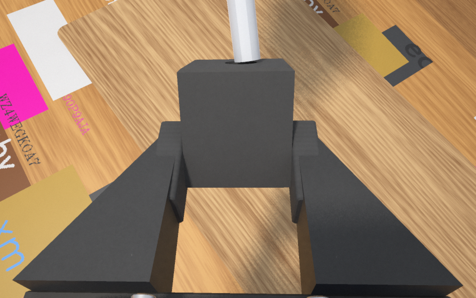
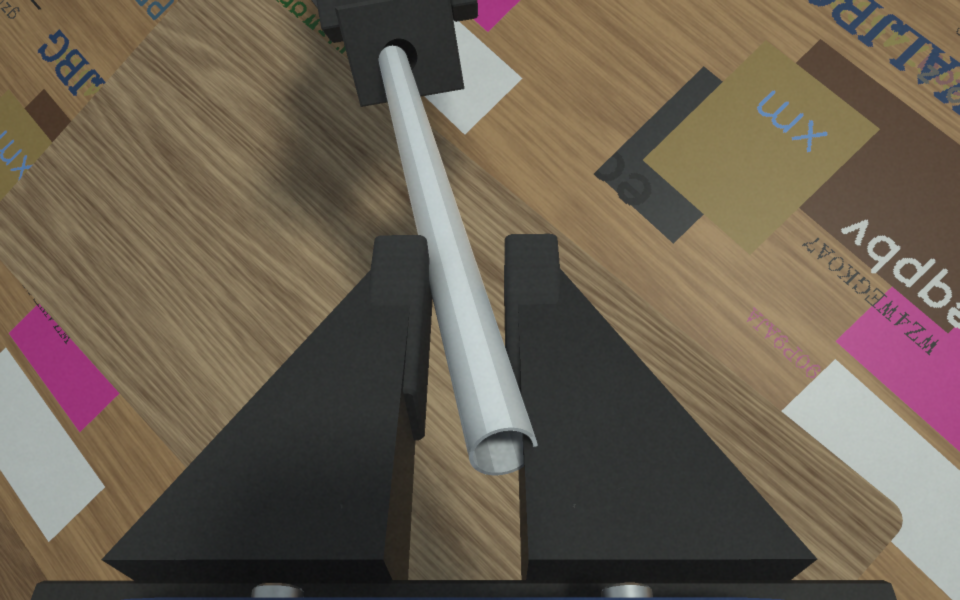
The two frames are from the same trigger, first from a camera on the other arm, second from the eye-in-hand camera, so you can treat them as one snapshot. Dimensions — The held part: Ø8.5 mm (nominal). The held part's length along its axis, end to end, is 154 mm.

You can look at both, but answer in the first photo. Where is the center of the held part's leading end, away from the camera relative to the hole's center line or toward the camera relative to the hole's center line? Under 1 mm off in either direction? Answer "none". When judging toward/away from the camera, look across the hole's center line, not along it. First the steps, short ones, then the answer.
The first photo: tip at (247, 60), hole at (240, 62)
The second photo: tip at (393, 60), hole at (399, 56)
Let g be the gap along the axis, d the offset away from the first photo's camera, and s the offset to the right in the first photo
s ≈ 2.2 mm
In the first photo it looks 0.7 mm out along the axis: 1.0 g + 0.1 d = 0.7
In the second photo it looks 1.2 mm out along the axis: 0.3 g + 0.92 d + 0.26 s = 1.2
Solving: g = 0.7 mm, d = 0.5 mm
Answer: none

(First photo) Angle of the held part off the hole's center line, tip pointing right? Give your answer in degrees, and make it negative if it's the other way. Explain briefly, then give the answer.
Tip at (247, 60)
10 mm back along its center line: (243, 27)
If it were straight, that would be at (247, 27)
The difference has a component of 3.5 px left
At about 3.17 px/mm, that's 3.5 / 3.17 = 1.1 mm
Its tail end leans asin(1.1 / 10) = 6° that way, so its tip points right
Answer: 6

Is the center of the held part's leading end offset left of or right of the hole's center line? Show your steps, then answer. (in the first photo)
Tip at (247, 60), hole at (240, 62)
Gap along the axis ≈ 0.6 mm
Pushed straight in, it lands at (247, 62)
Its miss has a component of 6.6 px right
Scale that way ≈ 3.08 px/mm
Offset = 6.6 / 3.08 = 2.1 mm
Answer: Right

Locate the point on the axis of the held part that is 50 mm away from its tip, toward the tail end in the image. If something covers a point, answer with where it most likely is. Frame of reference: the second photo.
(411, 124)

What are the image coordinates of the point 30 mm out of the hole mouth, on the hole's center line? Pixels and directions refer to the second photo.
(398, 92)

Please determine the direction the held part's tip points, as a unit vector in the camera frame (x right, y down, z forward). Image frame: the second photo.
[-0.19, -0.59, 0.79]

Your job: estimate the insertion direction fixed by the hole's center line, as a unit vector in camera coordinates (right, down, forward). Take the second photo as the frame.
[-0.08, -0.60, 0.80]

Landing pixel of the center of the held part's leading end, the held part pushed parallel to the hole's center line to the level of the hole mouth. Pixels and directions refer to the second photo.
(393, 59)

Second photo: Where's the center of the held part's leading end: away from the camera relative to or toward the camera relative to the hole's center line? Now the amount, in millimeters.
Away, 1.1 mm
